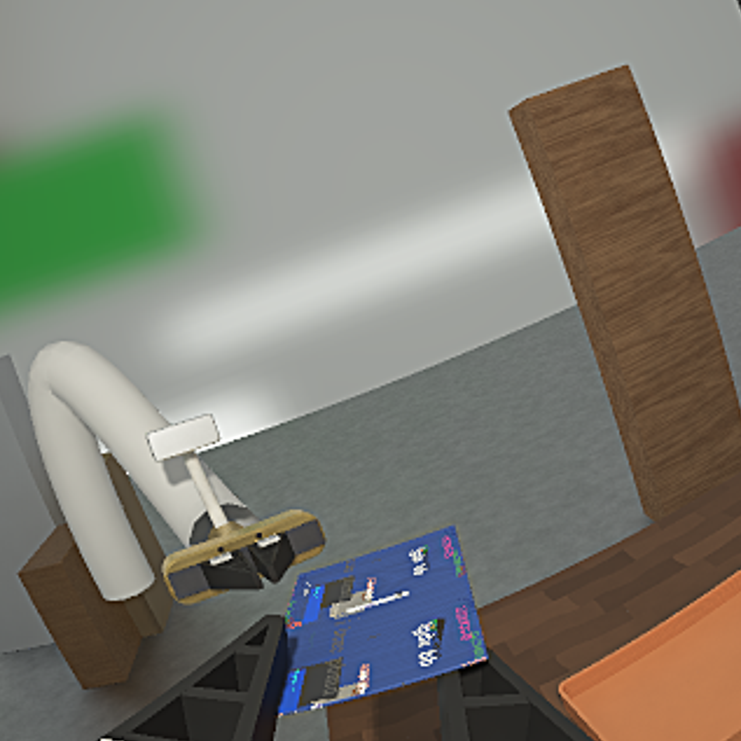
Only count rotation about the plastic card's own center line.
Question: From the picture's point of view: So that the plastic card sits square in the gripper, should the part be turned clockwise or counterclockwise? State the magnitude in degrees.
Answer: 20.3 deg clockwise
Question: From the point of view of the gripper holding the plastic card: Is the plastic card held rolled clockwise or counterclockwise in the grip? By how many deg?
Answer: 20.3 deg counterclockwise
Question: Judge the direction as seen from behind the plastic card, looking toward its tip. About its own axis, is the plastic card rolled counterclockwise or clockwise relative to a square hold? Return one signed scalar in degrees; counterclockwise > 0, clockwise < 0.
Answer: 20.3
